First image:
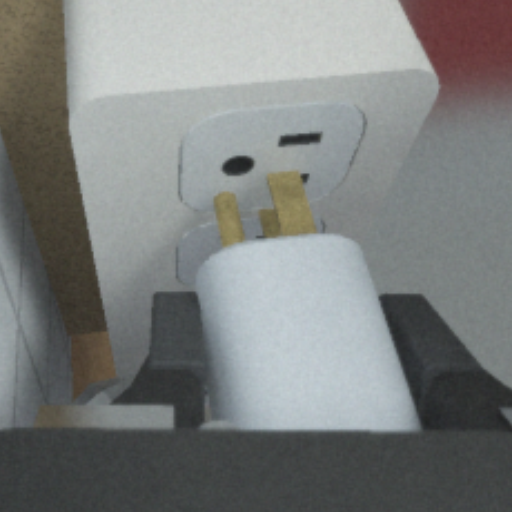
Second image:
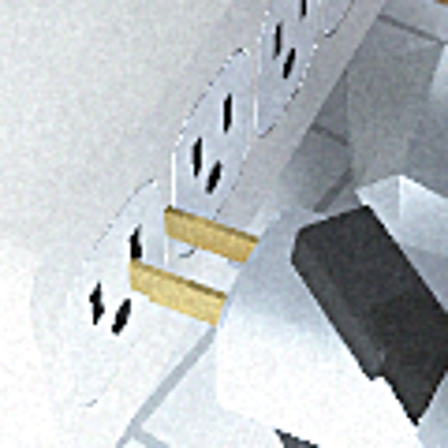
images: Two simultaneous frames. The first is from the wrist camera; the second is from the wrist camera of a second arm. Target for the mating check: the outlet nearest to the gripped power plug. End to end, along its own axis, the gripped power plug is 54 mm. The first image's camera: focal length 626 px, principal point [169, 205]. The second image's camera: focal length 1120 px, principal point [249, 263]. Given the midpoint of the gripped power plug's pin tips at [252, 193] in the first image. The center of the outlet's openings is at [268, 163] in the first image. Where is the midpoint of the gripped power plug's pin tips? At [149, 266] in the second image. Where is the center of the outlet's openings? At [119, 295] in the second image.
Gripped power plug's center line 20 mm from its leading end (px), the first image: [273, 281]
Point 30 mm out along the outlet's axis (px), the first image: [306, 305]
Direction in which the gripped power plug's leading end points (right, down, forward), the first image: [-0.12, -0.82, 0.55]
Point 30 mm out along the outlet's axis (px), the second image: [289, 359]
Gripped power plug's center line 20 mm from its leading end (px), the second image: [257, 305]
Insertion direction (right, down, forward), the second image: [-0.91, -0.33, 0.25]
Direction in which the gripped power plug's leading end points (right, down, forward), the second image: [-0.91, -0.33, 0.25]
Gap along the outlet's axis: 0.6 mm
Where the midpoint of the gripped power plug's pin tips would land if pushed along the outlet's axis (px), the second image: [146, 264]
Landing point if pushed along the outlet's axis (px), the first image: [251, 191]
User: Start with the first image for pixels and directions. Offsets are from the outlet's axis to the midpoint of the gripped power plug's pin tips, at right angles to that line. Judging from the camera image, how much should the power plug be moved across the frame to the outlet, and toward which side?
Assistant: 4.5 mm toward the right
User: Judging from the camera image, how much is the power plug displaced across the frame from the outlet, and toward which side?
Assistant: 4.5 mm toward the left
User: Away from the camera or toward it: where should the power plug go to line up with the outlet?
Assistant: Toward it
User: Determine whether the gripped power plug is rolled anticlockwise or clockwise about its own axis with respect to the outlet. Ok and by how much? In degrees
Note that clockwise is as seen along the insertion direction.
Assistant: 0 deg
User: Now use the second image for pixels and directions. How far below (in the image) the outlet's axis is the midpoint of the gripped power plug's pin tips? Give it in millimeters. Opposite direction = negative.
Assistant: -6.2
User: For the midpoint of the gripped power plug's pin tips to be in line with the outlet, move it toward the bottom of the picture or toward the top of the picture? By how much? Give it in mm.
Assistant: 6.2 mm down
